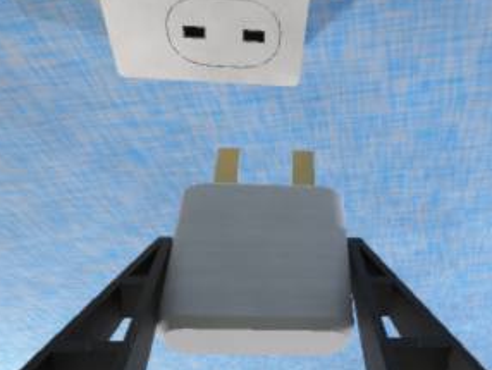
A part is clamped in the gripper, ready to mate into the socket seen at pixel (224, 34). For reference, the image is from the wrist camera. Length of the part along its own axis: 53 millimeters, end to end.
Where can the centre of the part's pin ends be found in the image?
[266, 152]
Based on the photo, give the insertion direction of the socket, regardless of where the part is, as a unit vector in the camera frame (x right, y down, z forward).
[-0.02, -0.72, 0.70]
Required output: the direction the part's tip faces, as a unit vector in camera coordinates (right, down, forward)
[-0.01, -0.69, 0.73]
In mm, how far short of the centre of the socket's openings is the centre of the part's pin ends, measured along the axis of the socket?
52.0 mm
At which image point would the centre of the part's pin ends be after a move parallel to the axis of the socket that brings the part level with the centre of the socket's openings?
[271, 40]
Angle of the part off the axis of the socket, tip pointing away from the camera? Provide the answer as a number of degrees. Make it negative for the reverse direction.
3
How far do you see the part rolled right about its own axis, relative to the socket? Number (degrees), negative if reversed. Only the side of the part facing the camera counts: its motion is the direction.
-1
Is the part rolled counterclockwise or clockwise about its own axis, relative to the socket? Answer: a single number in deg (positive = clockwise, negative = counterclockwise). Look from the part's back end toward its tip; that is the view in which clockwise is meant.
-1
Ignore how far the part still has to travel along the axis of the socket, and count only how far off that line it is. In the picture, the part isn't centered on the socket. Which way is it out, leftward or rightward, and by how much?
Rightward, 17.7 mm
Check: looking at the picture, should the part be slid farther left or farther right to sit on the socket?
Farther left
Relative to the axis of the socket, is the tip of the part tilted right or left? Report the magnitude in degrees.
1° right
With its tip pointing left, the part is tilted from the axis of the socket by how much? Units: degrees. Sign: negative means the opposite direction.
-1
